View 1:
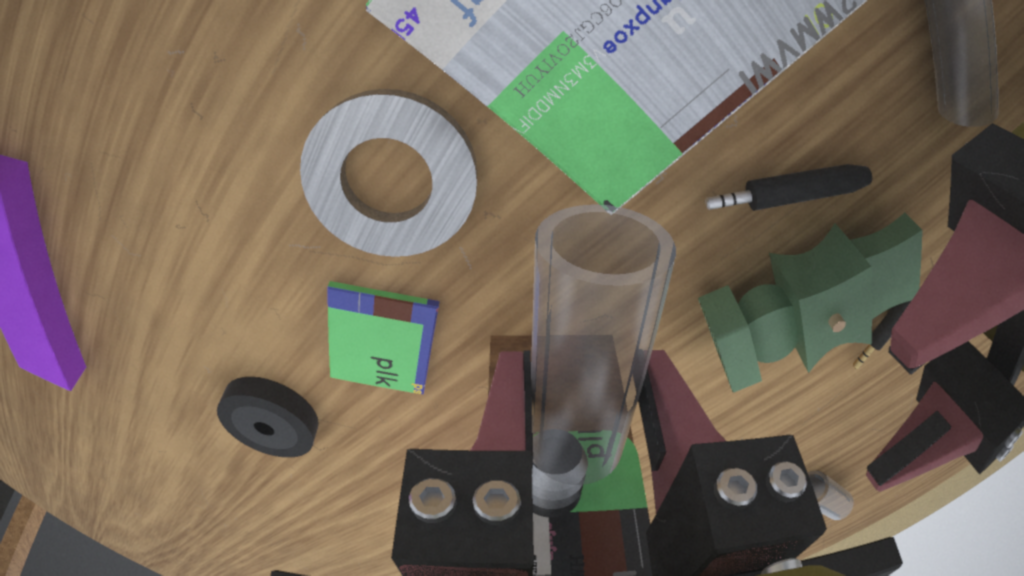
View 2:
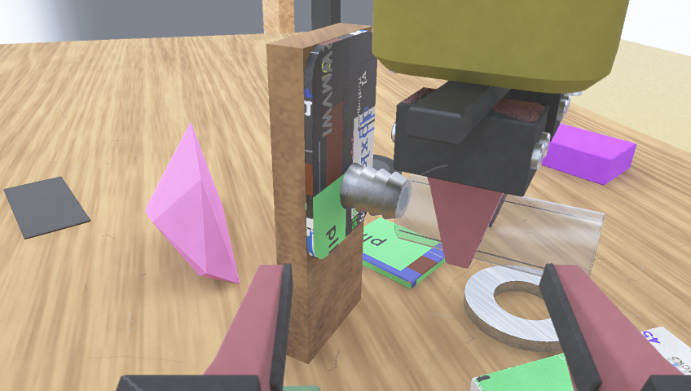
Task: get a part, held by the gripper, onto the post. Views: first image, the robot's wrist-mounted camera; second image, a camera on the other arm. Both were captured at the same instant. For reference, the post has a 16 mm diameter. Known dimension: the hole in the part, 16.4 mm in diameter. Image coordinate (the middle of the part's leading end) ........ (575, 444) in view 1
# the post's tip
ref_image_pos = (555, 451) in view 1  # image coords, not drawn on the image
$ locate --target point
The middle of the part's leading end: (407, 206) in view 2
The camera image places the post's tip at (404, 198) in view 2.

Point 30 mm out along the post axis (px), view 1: (564, 362)
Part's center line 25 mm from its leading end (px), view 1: (587, 372)
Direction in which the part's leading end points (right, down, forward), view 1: [0.00, 0.77, 0.63]
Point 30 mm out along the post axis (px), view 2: (497, 221)
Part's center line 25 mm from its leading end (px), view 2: (486, 225)
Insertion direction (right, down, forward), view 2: [-0.89, -0.23, 0.41]
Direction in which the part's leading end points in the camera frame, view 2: [-0.89, -0.22, 0.41]
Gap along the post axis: 3 mm
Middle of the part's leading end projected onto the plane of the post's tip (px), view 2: (398, 203)
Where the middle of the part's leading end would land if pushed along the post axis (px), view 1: (574, 451)
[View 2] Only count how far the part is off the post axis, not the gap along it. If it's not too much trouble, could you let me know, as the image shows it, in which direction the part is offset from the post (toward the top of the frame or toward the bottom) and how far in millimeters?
Toward the bottom of the frame, 2 mm
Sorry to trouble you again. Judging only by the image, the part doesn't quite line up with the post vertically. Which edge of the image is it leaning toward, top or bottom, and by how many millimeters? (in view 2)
Bottom, 2 mm
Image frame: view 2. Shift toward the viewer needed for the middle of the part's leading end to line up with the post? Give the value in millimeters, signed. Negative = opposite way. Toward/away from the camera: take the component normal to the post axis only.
-4
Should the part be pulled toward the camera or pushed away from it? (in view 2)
pushed
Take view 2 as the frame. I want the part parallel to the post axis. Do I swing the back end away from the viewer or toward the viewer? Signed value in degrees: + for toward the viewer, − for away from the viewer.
0
